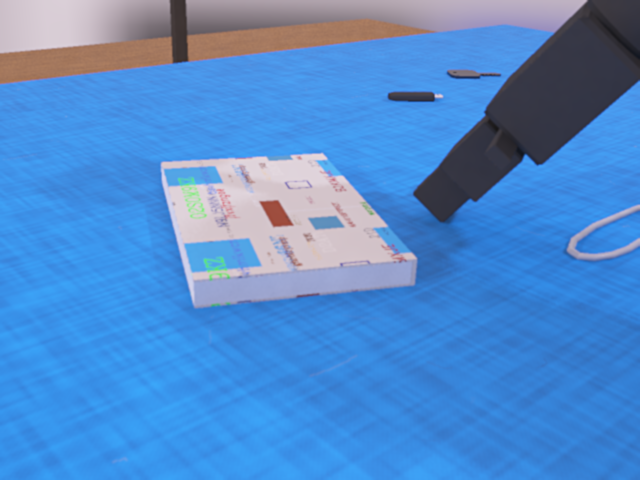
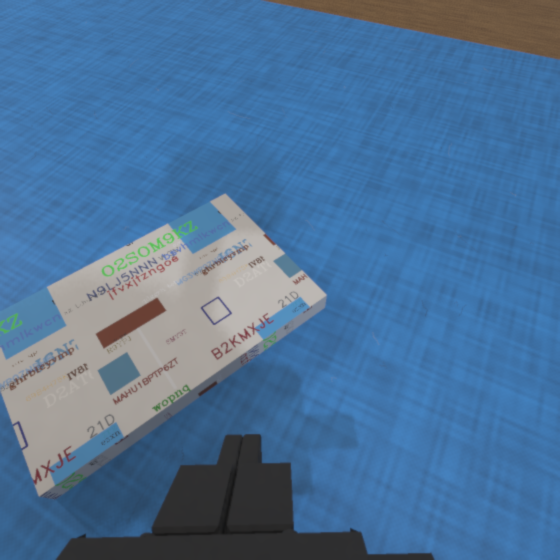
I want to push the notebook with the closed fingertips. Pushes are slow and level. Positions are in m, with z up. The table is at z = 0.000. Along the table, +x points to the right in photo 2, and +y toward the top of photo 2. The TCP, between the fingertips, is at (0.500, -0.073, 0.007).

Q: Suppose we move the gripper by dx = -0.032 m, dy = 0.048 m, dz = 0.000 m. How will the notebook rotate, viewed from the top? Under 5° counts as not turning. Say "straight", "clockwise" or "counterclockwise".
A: straight

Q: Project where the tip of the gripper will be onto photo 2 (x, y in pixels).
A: (181, 346)

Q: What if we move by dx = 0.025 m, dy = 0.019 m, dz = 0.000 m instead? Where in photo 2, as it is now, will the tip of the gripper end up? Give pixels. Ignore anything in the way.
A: (305, 409)

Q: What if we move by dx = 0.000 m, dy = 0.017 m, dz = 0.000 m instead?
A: (246, 415)

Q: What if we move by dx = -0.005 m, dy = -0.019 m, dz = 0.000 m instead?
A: (227, 516)
